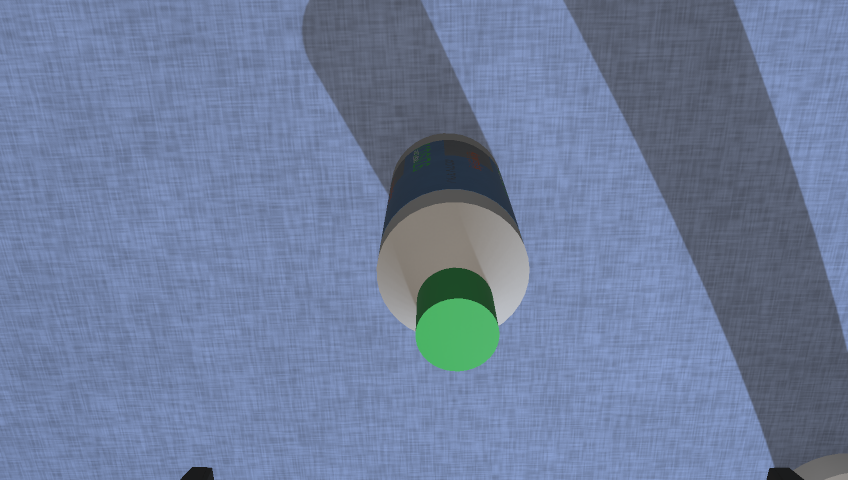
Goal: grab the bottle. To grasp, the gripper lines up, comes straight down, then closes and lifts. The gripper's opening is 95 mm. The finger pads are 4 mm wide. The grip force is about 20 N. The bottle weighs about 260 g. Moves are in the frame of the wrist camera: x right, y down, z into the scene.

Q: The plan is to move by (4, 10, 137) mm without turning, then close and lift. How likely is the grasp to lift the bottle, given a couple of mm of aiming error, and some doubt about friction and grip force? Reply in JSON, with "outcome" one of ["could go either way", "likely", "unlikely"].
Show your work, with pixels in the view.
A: Open fingertips: (337, 375) and (590, 375)
Their height above the table: 138 mm
Way in: clear.
Between the pads: nothing. They close 13 mm to the side of it.
Answer: {"outcome": "unlikely"}

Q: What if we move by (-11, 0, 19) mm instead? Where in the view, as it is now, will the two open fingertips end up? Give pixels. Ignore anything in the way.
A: (190, 443) and (663, 444)

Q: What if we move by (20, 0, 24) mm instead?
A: (346, 436) and (805, 437)
